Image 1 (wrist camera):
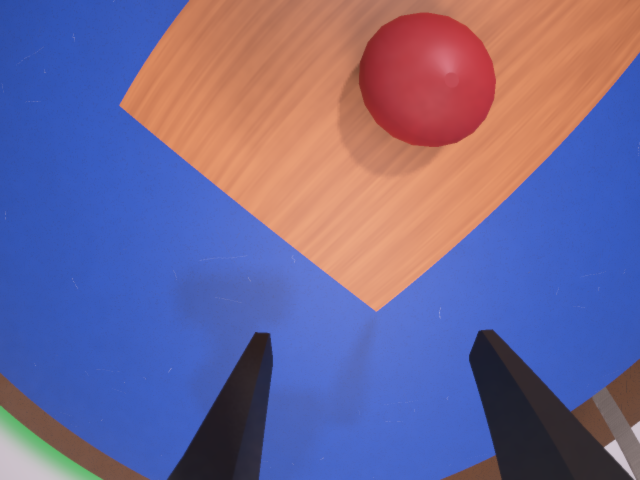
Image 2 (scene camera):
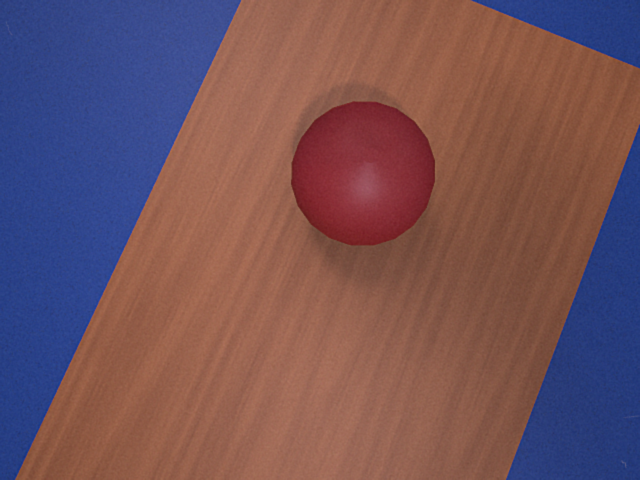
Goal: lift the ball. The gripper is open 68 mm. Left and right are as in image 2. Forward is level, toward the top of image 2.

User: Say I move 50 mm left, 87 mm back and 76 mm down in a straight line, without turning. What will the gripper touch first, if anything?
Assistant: The ball
